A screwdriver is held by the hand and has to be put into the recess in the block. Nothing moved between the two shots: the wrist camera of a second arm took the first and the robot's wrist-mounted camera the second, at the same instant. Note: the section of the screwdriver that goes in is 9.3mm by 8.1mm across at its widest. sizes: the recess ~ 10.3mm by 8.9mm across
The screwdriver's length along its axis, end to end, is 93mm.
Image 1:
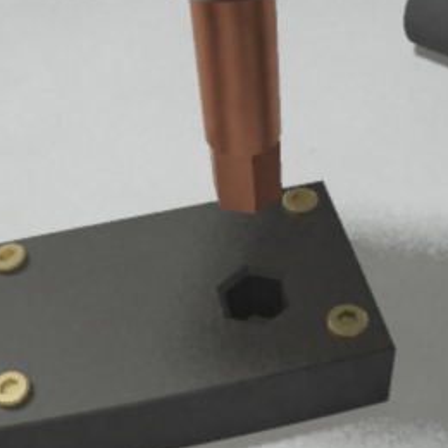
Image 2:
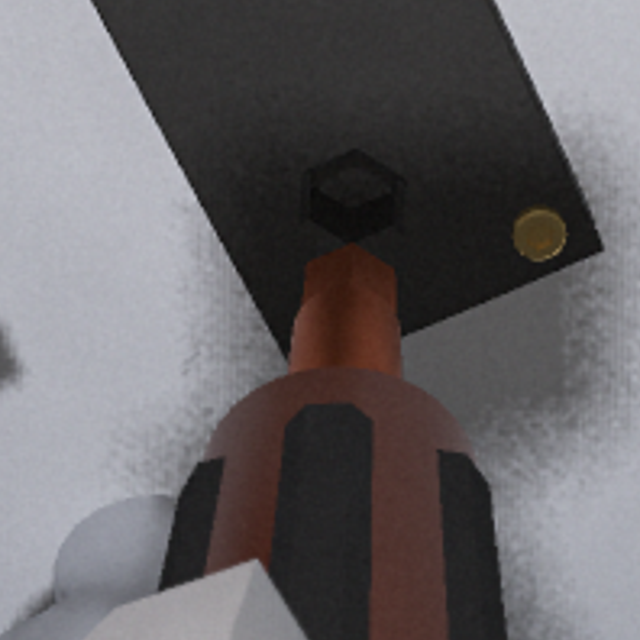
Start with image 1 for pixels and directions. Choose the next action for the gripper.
It's lined up and straight, so guide it straight in.

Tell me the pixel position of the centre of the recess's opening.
(256, 294)

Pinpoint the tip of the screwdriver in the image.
(247, 192)

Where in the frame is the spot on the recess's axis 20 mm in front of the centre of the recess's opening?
(248, 195)

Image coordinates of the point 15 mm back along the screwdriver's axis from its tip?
(240, 98)

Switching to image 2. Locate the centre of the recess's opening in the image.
(352, 204)

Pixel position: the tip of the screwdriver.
(348, 286)

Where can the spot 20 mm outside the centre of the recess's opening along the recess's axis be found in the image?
(348, 284)

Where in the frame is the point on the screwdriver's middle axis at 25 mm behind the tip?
(342, 421)

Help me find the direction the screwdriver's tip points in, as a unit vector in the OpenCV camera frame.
[0.07, -0.25, 0.97]

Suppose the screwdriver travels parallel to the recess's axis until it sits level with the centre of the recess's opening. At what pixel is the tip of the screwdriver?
(352, 204)

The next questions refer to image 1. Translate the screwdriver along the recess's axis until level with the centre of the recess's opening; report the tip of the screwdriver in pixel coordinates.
(256, 294)
